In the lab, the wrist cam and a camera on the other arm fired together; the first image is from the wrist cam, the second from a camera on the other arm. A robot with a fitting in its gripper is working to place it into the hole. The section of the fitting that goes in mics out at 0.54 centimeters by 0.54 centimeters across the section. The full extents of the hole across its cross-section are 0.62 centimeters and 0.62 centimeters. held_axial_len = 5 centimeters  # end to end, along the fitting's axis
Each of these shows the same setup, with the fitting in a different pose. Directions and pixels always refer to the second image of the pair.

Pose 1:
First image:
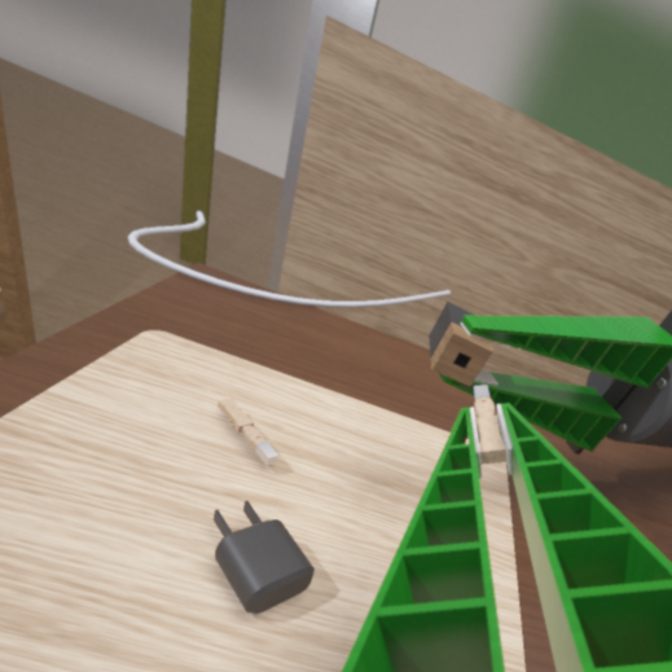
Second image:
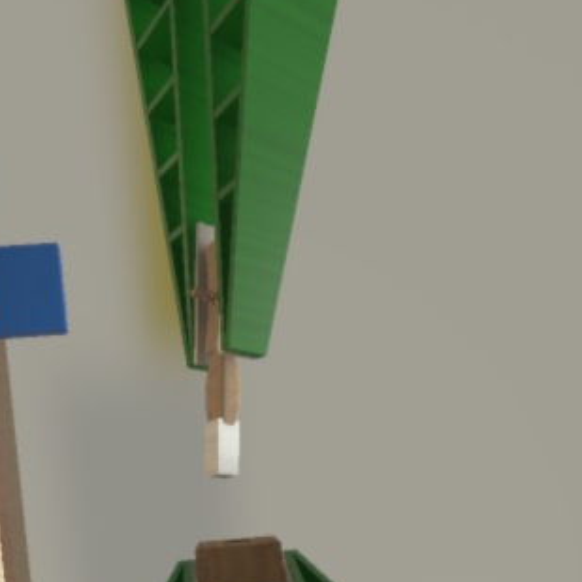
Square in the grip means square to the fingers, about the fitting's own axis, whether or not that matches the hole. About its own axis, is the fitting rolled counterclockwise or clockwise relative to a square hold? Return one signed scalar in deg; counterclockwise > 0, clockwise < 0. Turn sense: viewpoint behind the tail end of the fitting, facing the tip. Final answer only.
0

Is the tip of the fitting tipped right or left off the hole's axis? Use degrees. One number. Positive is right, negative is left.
-5

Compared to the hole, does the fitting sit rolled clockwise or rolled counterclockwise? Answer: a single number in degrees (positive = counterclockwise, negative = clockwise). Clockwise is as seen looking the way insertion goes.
+35

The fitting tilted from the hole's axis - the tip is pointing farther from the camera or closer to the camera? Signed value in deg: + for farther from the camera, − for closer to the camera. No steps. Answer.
-6

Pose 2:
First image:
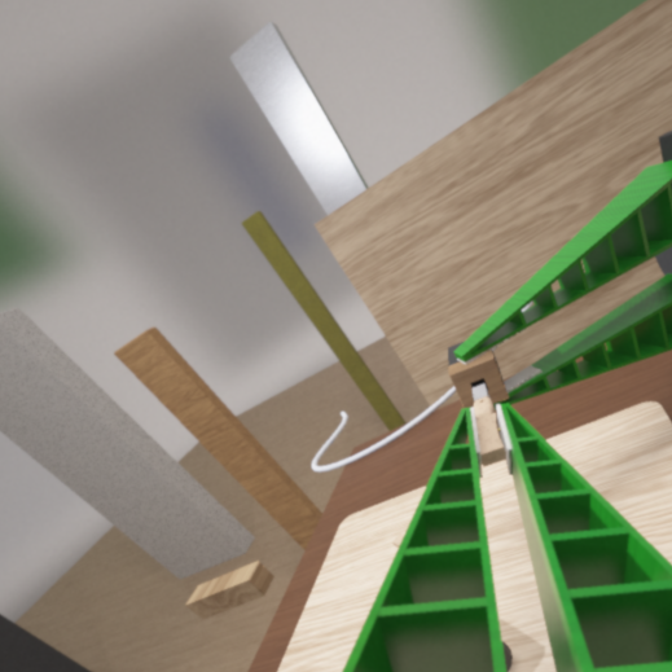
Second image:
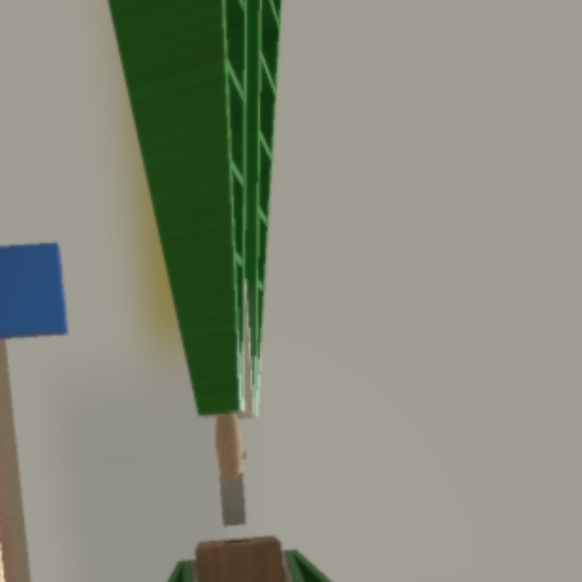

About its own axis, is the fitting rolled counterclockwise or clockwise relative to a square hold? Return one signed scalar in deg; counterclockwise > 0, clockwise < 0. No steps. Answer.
+16

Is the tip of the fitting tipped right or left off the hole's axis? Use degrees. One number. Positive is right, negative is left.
0

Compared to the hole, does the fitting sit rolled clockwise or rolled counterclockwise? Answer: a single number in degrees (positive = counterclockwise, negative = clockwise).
0

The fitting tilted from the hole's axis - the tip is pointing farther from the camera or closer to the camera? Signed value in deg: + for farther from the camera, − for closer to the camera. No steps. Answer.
0

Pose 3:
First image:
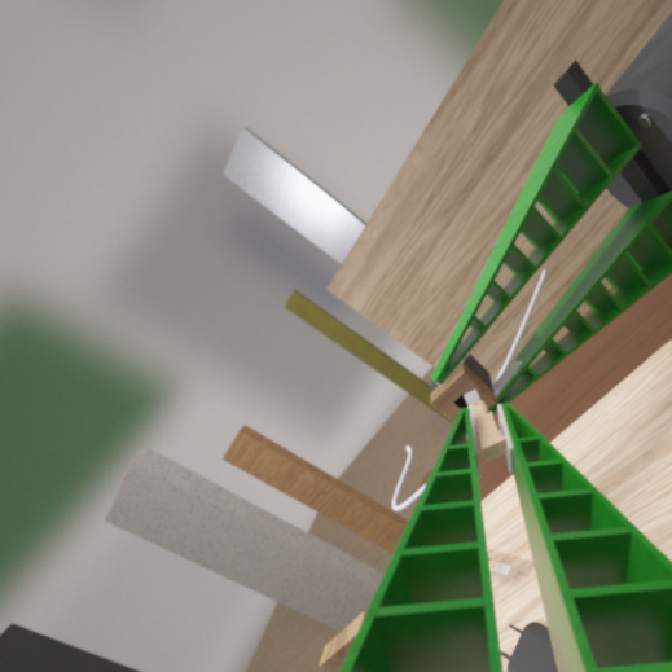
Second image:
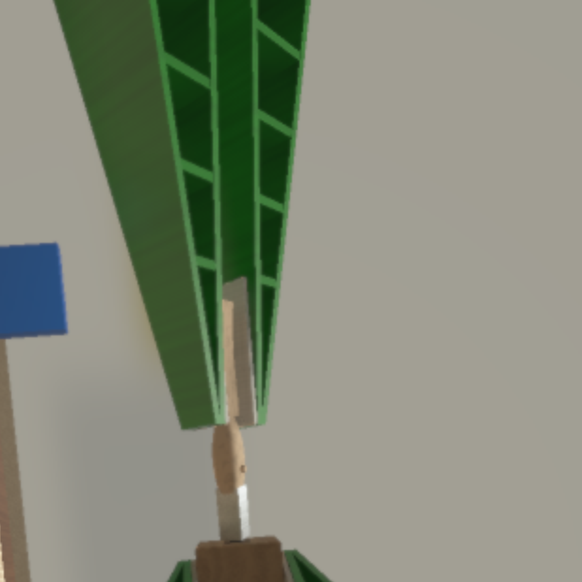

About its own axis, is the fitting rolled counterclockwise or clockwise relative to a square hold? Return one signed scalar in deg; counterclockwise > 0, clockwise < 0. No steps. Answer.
+18

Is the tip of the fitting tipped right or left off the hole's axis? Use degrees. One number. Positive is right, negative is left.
0

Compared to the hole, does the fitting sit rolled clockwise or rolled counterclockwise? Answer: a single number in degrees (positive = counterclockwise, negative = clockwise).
-21

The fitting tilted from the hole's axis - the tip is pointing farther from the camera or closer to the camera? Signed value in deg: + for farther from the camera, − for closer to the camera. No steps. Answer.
+8

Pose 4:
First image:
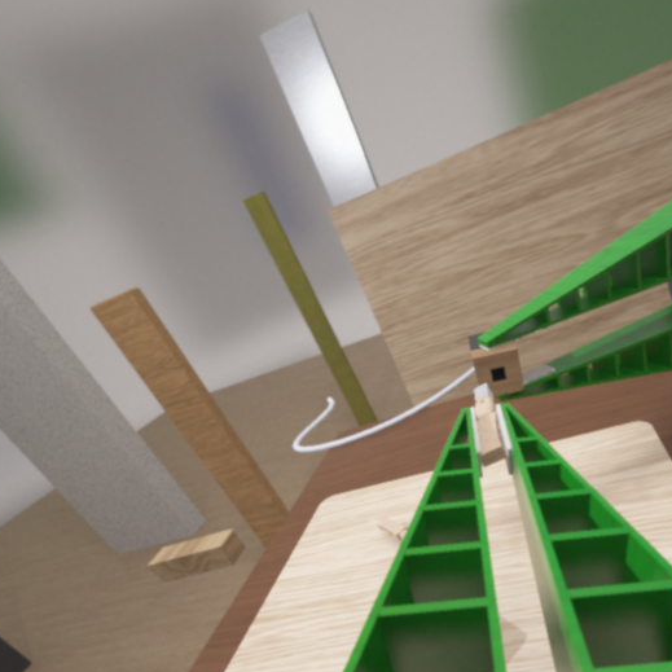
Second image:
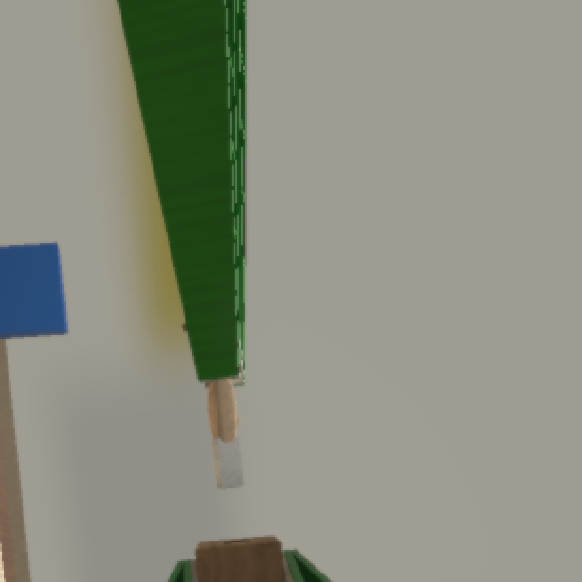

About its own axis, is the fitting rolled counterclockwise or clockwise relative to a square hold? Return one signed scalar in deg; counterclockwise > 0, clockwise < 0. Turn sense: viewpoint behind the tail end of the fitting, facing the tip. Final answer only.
+23

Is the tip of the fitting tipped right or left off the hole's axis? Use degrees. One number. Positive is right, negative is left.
+1

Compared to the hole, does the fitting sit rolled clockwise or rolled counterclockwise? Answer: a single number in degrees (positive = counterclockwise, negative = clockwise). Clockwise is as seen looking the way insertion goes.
+16

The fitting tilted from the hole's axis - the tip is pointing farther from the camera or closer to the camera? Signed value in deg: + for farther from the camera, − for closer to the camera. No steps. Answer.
-1

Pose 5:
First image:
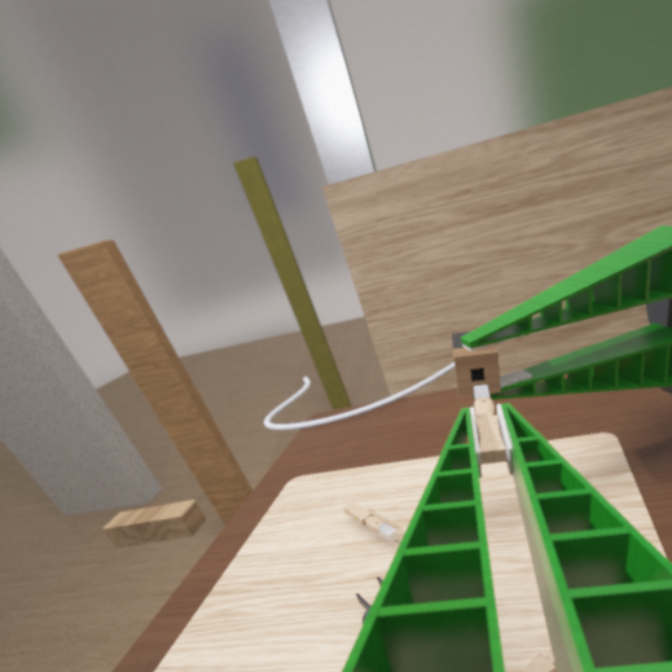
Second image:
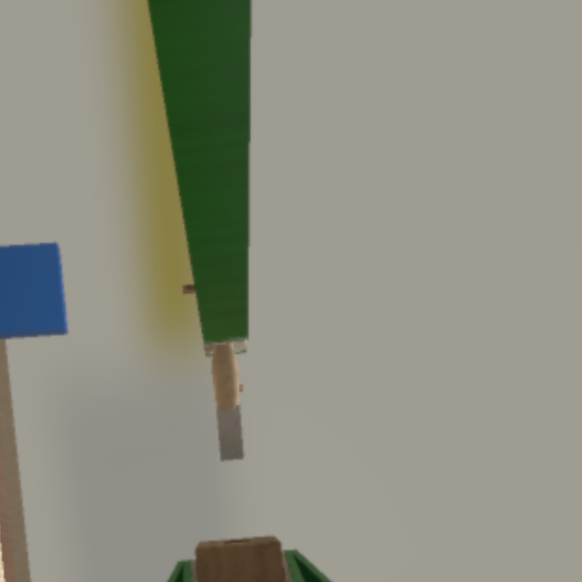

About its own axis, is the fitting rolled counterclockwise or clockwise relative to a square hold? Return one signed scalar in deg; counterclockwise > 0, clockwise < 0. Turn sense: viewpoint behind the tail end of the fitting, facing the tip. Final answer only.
0

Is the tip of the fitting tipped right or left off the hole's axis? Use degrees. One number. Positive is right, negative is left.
0

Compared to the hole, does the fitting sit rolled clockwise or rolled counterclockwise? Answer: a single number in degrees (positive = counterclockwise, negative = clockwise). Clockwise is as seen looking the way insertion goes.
0

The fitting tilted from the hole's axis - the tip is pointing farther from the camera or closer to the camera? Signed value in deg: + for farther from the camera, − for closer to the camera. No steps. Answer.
0
